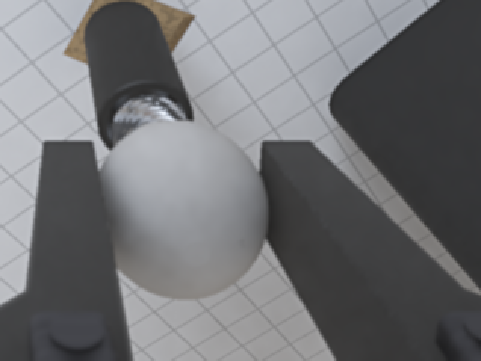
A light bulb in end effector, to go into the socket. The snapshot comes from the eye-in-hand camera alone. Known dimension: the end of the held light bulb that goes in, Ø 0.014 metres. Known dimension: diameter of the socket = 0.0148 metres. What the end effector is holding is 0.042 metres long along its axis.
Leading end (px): x=148, y=128
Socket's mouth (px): x=145, y=123
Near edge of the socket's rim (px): x=137, y=90
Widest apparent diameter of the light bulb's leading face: 73 px
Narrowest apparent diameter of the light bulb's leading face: 68 px
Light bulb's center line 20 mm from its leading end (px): x=167, y=177
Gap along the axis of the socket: 3.5 mm
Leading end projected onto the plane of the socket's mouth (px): x=145, y=118
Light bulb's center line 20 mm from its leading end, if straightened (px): x=167, y=199

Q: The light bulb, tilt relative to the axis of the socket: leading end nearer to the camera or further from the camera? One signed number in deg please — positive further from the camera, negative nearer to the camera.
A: +11.3

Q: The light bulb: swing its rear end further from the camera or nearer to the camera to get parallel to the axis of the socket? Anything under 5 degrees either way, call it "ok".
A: Further

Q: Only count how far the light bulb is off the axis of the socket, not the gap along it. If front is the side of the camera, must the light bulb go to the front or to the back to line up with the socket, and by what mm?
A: To the back, 1.1 mm.

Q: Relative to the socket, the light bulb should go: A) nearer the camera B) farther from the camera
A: B
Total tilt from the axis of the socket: 11.5 degrees
